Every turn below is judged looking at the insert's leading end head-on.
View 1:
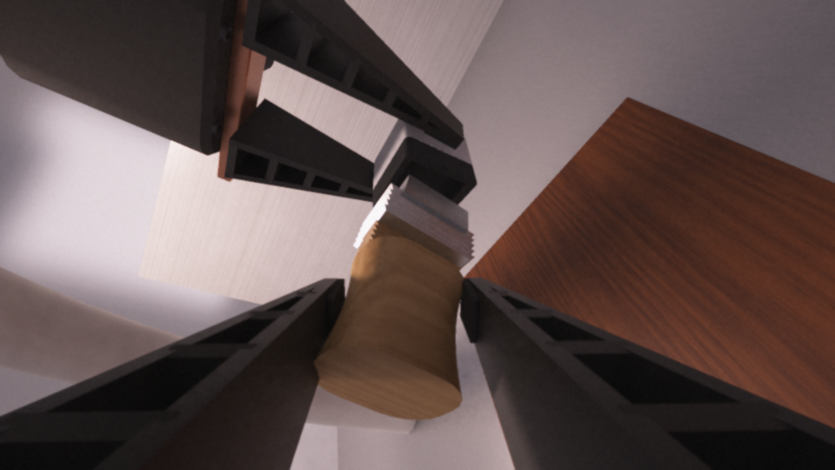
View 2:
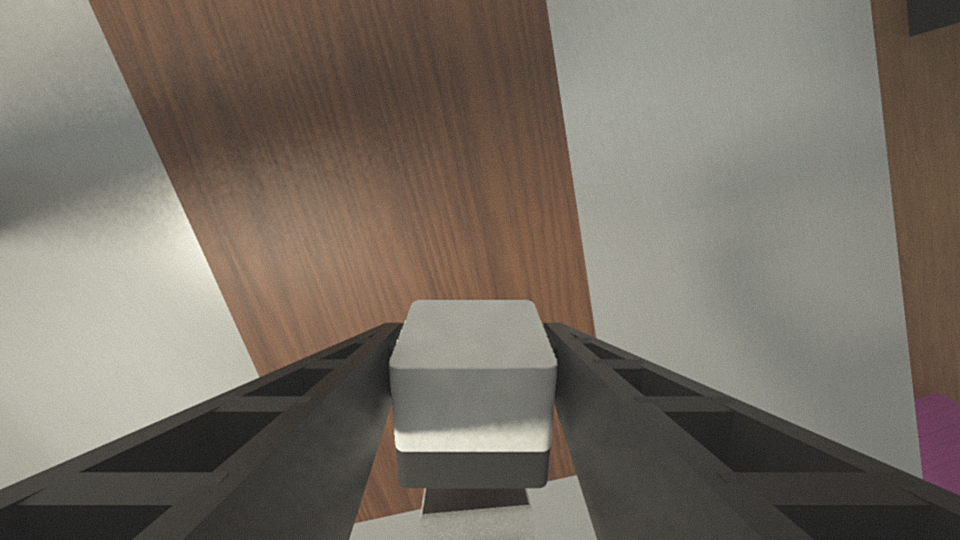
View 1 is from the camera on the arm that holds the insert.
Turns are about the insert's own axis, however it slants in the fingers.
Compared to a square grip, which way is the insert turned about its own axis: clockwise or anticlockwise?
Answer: anticlockwise
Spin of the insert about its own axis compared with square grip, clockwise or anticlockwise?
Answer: anticlockwise
